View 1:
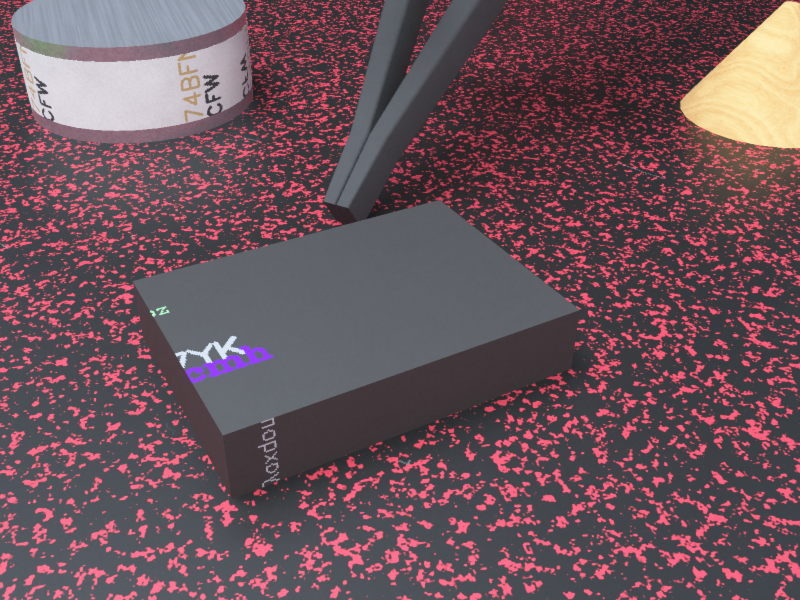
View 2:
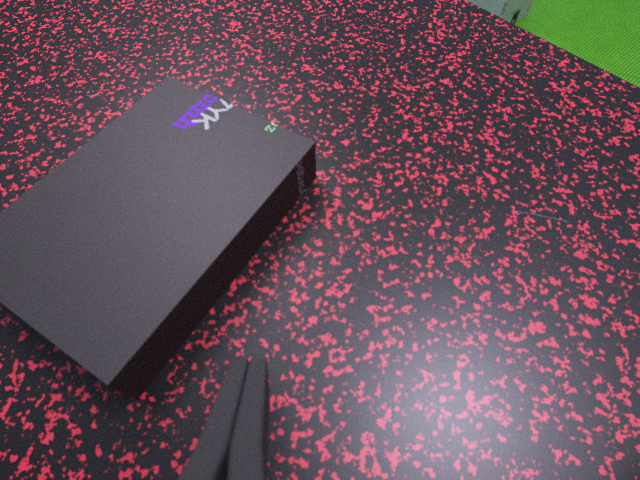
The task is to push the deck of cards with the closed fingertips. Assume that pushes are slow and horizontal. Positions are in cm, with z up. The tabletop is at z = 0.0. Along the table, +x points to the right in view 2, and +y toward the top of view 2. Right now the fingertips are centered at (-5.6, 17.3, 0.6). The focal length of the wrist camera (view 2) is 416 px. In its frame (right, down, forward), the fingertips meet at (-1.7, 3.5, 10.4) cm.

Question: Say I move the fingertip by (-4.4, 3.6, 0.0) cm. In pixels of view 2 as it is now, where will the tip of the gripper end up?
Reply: (112, 256)

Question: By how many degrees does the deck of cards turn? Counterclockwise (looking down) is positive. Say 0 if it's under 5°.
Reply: -29

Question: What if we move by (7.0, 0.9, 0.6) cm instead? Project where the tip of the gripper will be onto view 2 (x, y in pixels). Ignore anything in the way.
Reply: (533, 337)

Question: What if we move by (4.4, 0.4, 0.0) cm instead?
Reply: (425, 365)
